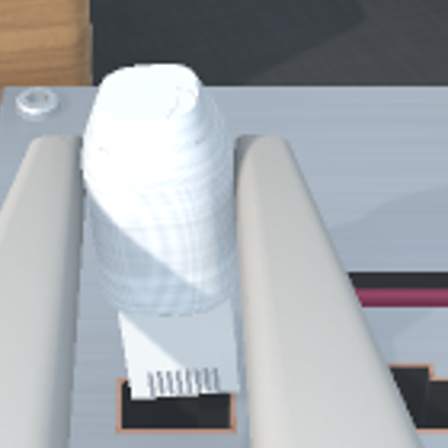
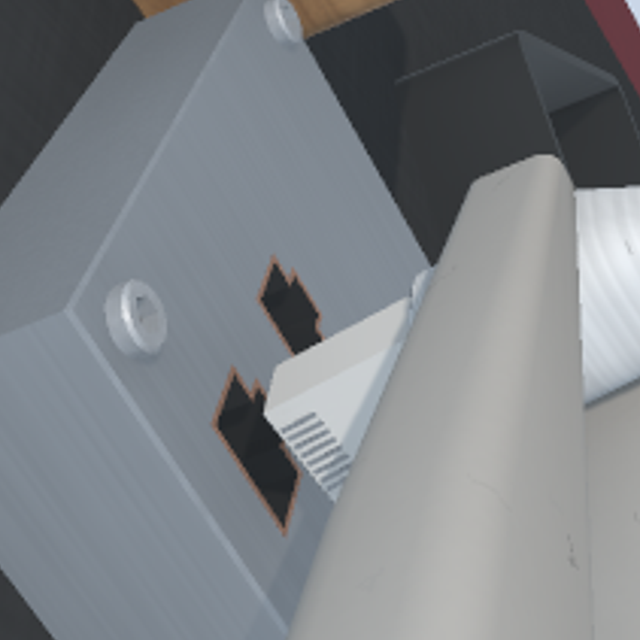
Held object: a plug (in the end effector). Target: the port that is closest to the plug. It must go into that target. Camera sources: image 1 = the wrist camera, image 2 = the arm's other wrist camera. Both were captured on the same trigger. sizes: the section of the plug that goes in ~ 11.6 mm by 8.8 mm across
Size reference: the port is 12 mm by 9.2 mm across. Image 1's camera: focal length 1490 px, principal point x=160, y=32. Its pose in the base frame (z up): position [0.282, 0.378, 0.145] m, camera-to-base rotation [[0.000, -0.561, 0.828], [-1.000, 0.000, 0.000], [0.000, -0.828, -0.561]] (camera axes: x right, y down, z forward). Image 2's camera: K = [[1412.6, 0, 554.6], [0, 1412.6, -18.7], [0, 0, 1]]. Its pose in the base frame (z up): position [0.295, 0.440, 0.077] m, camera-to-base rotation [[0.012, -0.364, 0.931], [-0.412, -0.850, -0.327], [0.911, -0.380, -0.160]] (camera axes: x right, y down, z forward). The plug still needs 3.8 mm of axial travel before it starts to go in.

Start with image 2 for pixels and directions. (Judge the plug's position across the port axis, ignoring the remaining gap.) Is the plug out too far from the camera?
Yes
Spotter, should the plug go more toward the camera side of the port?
Yes
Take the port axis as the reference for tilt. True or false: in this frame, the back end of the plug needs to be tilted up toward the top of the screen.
False
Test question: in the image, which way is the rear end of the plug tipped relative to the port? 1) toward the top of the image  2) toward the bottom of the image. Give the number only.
1
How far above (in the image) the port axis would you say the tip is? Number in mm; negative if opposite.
-0.4
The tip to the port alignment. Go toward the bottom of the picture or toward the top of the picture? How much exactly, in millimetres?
Up, 0.4 mm
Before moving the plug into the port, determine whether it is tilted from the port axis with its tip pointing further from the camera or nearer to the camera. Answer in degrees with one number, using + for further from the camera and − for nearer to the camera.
+1.3
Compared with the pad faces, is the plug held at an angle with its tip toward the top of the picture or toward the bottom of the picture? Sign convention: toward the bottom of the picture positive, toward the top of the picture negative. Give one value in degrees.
+6.0
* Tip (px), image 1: x=185, y=374
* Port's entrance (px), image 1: x=175, y=405
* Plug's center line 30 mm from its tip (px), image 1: x=156, y=155
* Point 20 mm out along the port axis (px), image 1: x=177, y=271
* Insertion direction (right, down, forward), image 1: [0.00, 0.83, 0.56]
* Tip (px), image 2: x=304, y=437
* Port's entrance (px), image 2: x=258, y=450
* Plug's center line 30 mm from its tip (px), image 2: x=602, y=284
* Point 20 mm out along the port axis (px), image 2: x=465, y=373
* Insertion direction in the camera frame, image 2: [-0.91, 0.38, 0.16]
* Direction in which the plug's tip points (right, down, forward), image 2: [-0.86, 0.48, 0.16]
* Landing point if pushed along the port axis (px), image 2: x=266, y=452
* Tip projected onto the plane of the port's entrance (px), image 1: x=185, y=398
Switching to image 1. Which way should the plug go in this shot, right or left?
It should go left.
